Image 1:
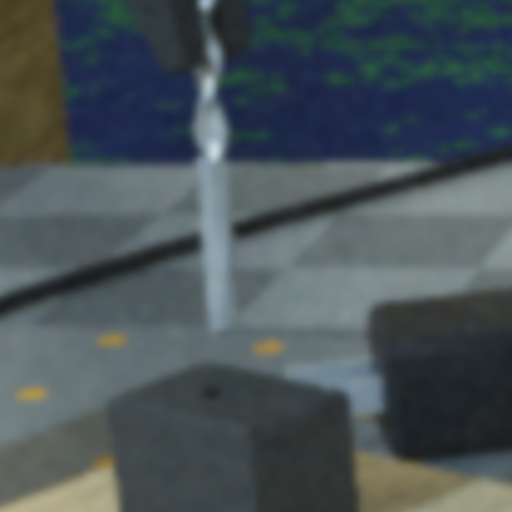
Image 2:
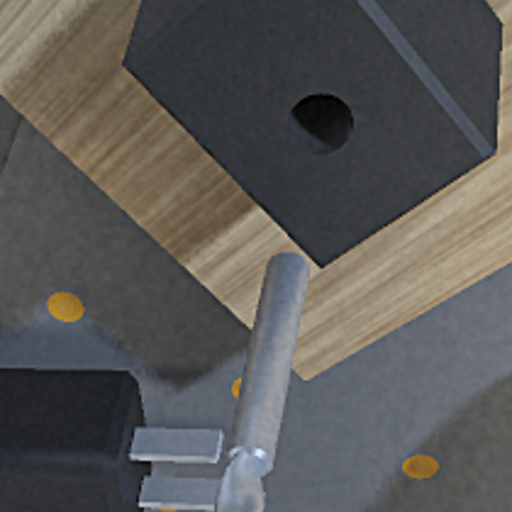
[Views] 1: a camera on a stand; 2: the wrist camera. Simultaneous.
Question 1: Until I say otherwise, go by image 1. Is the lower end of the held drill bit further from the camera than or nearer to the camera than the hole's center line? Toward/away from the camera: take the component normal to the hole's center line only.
Further
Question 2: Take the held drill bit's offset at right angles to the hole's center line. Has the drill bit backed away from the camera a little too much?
Yes
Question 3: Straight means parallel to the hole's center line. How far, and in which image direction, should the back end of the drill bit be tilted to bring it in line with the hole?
1.5° to the left
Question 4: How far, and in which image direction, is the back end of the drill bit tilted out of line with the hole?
1.5° to the right
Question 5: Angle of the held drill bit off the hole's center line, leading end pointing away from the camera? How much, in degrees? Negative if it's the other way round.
-1.4
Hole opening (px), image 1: [219, 391]
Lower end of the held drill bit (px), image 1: [224, 328]
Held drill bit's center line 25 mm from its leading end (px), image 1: [213, 178]
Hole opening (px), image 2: [319, 124]
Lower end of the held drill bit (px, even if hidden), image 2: [288, 267]
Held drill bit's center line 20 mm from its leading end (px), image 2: [260, 403]
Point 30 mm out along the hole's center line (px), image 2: [286, 328]
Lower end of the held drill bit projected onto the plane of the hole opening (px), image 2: [295, 226]
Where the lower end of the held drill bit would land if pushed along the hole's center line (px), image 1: [228, 368]
